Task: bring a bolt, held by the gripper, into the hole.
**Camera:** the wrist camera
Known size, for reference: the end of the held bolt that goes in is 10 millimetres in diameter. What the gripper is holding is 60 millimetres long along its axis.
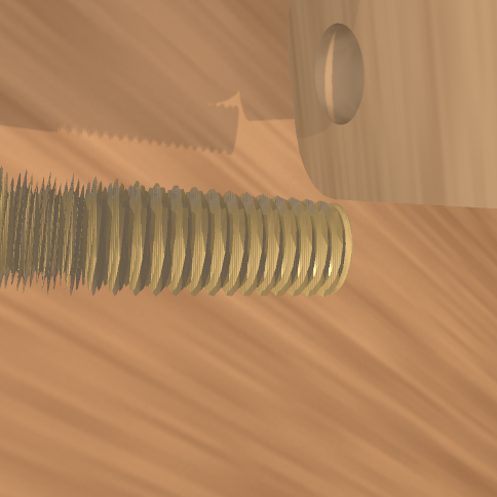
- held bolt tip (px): (332, 248)
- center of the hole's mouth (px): (337, 75)
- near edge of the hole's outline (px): (363, 65)
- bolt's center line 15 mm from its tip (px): (182, 240)
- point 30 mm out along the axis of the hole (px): (24, 74)
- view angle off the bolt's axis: 64°
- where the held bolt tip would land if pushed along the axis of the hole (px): (376, 239)
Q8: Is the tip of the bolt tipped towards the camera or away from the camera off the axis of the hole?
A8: towards
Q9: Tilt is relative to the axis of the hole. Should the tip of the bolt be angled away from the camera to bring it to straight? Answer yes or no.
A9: yes
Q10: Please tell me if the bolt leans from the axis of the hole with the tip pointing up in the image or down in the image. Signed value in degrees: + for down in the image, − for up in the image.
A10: 13
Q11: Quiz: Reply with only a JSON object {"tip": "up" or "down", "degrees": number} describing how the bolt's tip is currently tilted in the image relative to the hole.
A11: {"tip": "down", "degrees": 13}
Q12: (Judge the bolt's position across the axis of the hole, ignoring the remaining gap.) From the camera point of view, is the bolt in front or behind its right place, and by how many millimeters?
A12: In front, 4.7 mm
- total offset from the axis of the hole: 19.5 mm
